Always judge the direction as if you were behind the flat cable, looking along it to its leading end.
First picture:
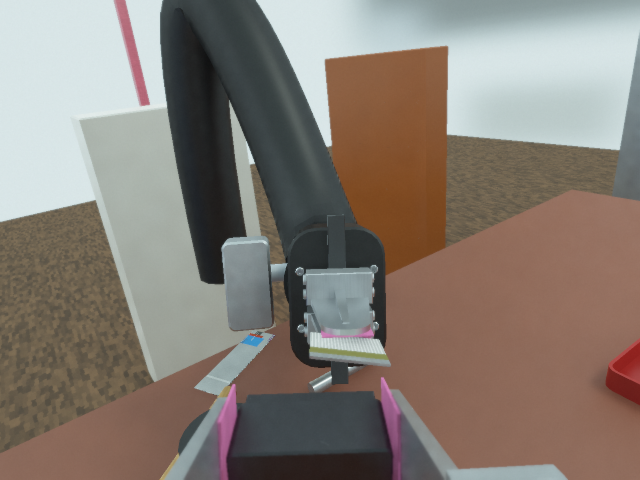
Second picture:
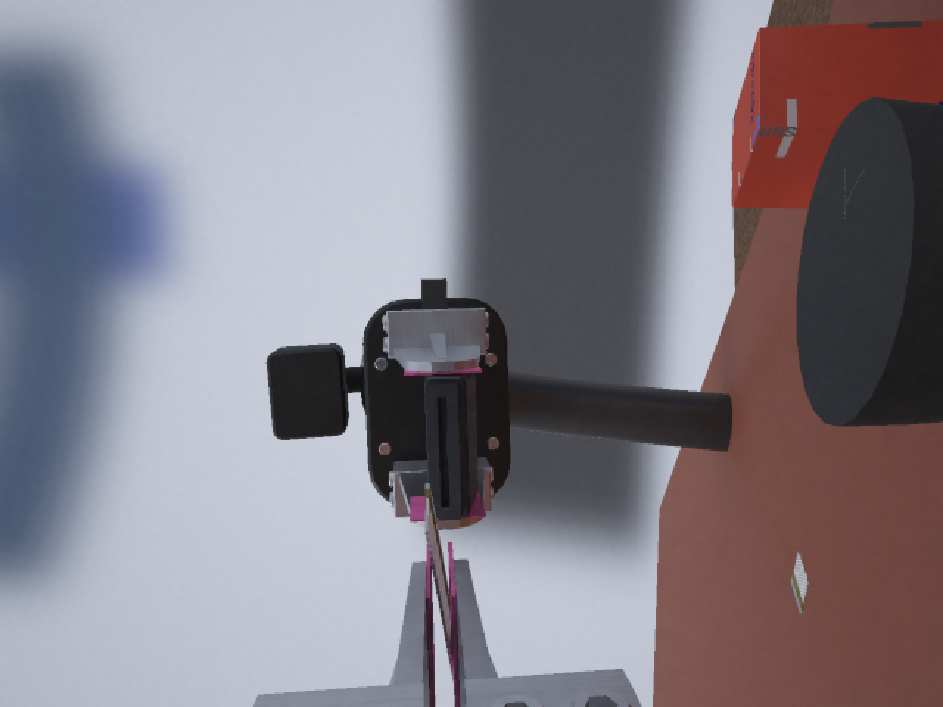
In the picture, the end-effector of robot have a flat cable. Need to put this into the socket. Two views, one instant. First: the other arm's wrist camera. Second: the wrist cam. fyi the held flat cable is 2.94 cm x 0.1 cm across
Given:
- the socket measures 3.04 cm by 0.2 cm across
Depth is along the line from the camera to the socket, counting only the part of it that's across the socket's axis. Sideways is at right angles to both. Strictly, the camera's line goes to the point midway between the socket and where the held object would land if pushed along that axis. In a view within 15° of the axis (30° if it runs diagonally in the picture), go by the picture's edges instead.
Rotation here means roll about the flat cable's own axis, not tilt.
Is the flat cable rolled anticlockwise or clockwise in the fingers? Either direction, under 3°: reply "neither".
anticlockwise
